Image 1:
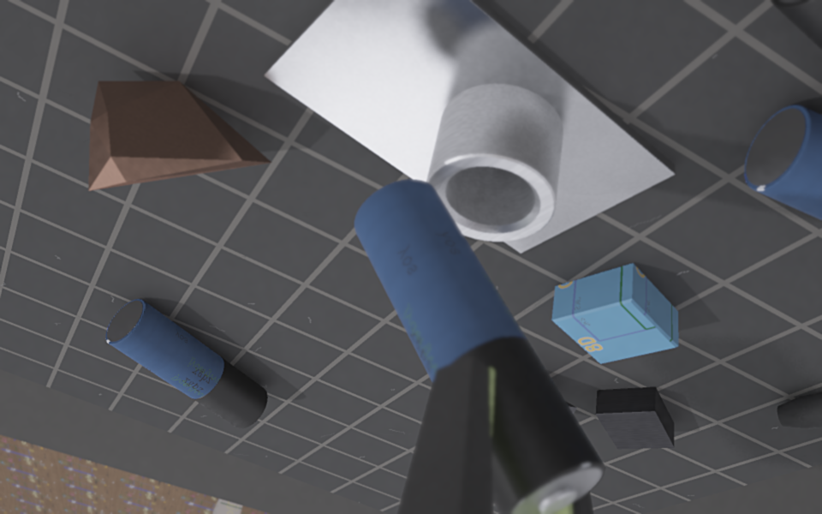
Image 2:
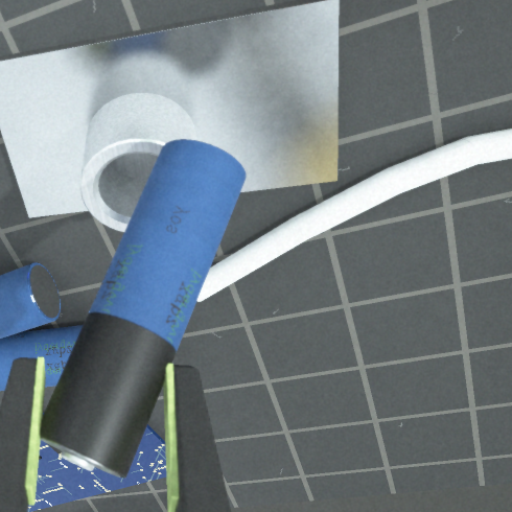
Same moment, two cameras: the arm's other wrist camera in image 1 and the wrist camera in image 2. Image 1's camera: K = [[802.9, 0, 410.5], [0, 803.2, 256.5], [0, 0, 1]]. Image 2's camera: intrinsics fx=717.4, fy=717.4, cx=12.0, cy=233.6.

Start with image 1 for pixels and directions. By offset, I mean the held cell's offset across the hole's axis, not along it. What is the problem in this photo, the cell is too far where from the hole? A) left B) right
A
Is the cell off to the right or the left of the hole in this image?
The left
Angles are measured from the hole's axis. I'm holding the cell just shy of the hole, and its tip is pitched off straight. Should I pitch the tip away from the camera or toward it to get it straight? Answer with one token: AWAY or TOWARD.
TOWARD
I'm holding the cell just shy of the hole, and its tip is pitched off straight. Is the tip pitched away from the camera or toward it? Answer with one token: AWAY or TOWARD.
AWAY
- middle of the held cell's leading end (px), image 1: (395, 211)
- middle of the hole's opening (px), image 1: (489, 201)
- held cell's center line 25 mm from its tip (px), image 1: (448, 304)
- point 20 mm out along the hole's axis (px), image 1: (475, 279)
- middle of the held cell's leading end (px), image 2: (203, 163)
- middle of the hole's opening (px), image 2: (138, 189)
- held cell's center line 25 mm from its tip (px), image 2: (159, 267)
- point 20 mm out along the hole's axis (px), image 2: (137, 246)
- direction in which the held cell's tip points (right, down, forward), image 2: [0.43, -0.86, 0.28]
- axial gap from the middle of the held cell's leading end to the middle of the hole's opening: 7.4 mm
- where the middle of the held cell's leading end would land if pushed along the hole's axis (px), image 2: (201, 143)
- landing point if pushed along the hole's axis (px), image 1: (402, 184)
